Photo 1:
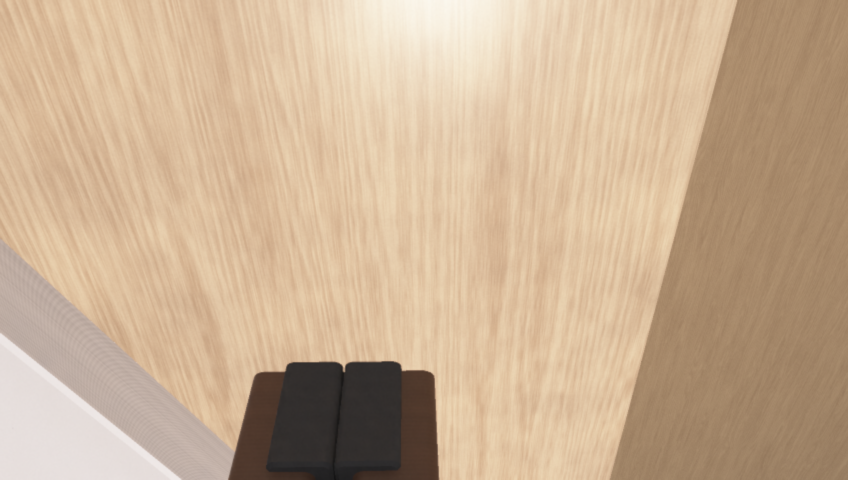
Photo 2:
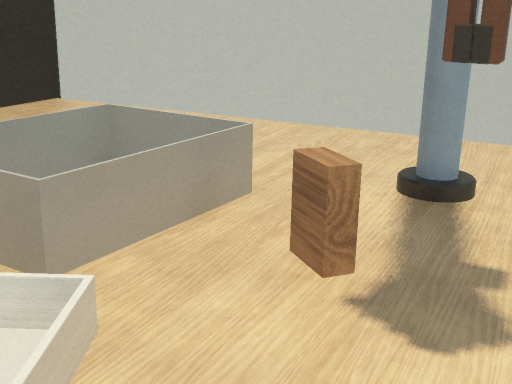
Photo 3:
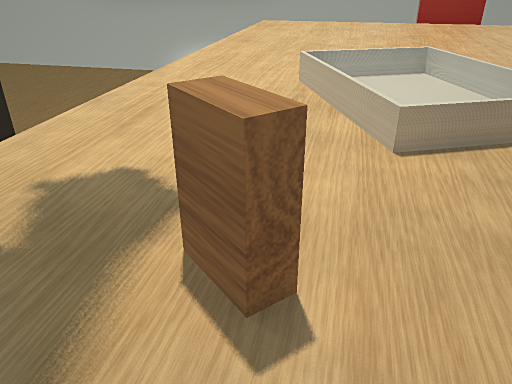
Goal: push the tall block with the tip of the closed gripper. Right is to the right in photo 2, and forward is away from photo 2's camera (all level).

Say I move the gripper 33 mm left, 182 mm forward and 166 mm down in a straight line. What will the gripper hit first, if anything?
The tall block
